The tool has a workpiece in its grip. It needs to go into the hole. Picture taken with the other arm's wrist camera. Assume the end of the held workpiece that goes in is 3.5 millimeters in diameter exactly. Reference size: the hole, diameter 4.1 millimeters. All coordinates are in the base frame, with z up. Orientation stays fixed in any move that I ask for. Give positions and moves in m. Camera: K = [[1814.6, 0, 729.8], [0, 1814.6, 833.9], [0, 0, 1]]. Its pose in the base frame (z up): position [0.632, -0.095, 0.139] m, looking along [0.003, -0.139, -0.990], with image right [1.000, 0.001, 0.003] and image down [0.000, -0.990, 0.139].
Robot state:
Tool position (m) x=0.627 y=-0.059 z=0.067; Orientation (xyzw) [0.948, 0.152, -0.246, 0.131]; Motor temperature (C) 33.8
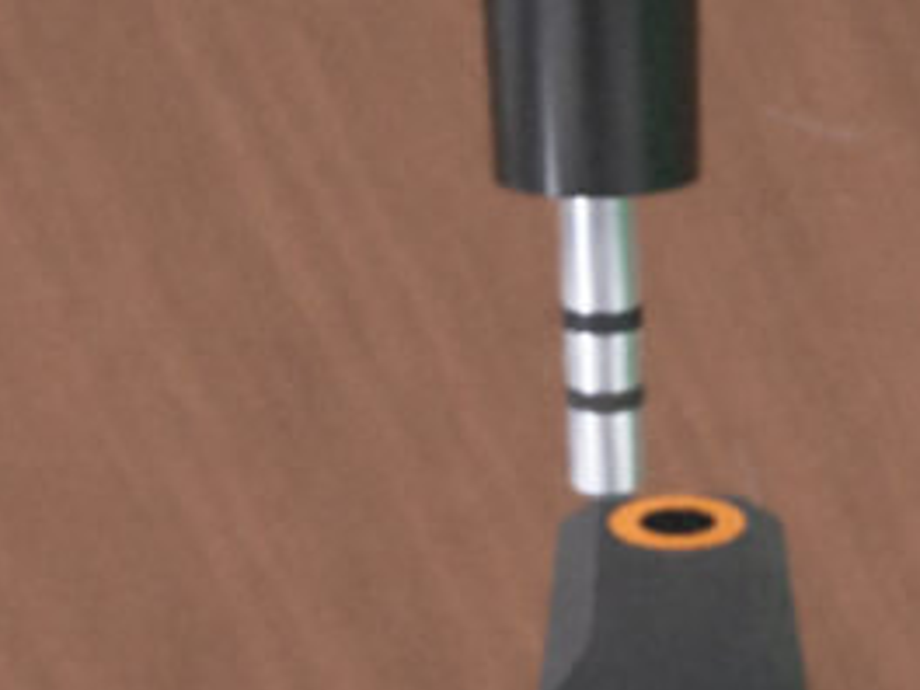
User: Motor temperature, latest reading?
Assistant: 33.8 C
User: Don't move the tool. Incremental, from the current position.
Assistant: x=0.000 y=0.000 z=0.000
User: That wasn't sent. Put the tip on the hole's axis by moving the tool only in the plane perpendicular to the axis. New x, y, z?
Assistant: x=0.630 y=-0.057 z=0.062
